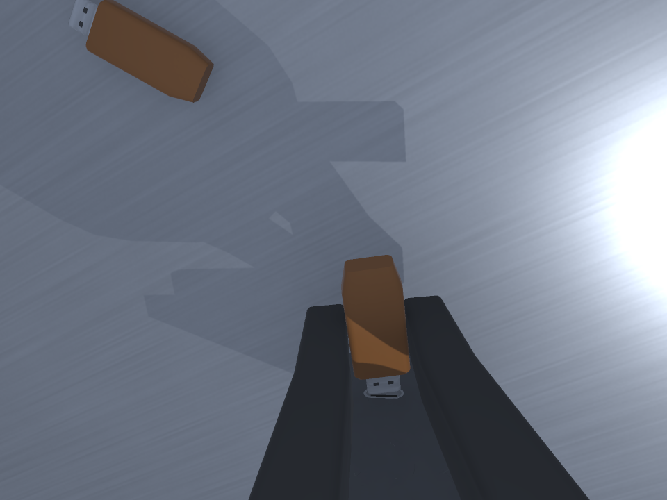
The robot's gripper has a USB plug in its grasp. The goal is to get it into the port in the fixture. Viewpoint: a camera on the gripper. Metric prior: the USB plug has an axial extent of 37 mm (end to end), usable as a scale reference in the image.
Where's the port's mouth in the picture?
(383, 393)

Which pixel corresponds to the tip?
(384, 390)

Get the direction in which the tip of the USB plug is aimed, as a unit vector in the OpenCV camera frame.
[0.13, 0.87, 0.47]

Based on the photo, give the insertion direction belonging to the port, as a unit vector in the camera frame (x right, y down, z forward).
[0.09, 0.93, 0.35]

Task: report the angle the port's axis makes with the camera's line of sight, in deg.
56

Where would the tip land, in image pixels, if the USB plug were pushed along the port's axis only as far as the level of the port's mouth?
(384, 391)

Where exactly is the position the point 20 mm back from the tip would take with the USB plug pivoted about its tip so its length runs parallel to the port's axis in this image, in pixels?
(379, 319)

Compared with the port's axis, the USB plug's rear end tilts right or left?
Left

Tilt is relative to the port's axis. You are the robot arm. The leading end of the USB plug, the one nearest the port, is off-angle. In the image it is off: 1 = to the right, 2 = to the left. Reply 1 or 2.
1

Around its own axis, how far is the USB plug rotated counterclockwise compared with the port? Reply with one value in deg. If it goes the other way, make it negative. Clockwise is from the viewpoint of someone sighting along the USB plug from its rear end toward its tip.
11

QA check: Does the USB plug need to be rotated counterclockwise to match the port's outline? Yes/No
No

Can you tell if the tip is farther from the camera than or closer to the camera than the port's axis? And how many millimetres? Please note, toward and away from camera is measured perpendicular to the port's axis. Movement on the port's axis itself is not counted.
0.6 mm farther

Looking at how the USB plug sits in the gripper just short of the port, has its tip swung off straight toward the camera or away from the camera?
Its tip has swung 8° away from the camera.

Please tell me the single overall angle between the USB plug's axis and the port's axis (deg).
8
